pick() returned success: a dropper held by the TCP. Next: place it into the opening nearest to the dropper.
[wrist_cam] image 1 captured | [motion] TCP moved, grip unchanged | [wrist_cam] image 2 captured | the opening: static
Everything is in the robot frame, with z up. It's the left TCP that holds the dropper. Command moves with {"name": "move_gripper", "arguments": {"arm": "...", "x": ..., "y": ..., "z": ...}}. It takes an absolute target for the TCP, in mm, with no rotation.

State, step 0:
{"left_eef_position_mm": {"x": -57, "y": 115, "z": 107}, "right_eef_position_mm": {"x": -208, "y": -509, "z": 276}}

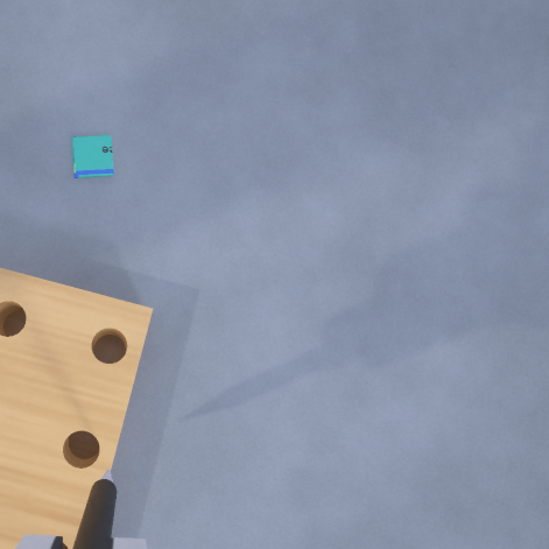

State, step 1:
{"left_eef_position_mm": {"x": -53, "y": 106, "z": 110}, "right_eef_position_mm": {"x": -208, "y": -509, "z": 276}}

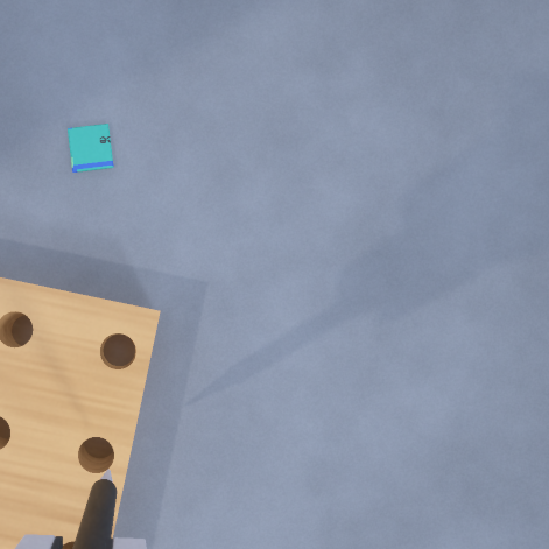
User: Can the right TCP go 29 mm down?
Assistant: {"name": "move_gripper", "arguments": {"arm": "right", "x": -208, "y": -509, "z": 247}}

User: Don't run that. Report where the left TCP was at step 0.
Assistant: {"x": -57, "y": 115, "z": 107}
